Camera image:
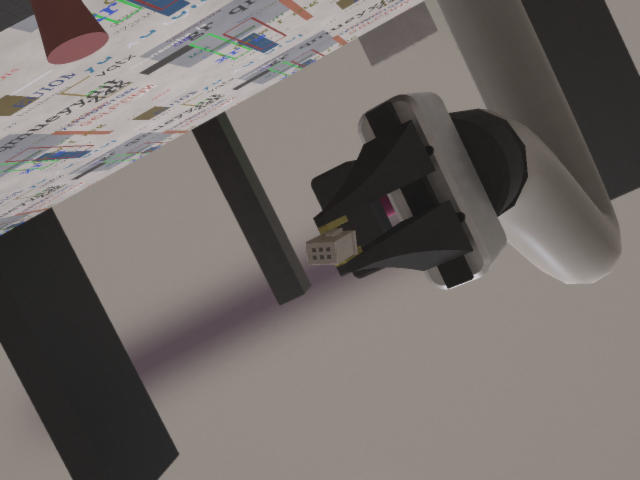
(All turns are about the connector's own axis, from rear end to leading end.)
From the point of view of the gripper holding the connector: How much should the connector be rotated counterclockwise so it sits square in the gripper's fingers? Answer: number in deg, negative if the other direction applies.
-20
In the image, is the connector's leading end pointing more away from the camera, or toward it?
toward
